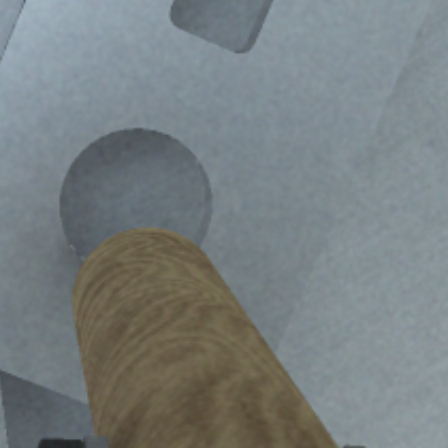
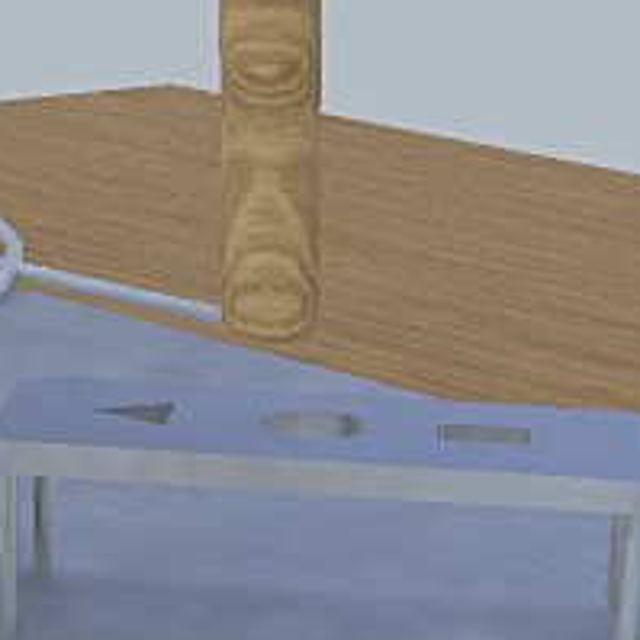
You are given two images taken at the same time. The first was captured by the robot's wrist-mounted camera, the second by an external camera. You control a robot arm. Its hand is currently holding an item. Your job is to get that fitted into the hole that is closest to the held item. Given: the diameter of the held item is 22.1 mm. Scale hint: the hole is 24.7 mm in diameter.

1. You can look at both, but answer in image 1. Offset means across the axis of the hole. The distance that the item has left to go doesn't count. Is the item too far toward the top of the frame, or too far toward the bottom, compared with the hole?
Too far toward the bottom

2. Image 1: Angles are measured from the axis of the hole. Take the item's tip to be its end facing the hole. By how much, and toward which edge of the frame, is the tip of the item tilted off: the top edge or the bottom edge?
2° toward the top edge

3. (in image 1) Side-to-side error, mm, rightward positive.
-0.8 mm

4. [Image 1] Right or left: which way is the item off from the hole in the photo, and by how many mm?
Left, 0.8 mm

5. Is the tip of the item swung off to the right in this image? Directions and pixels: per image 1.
Yes.

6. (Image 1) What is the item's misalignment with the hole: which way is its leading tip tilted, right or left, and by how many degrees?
Right, 2 degrees
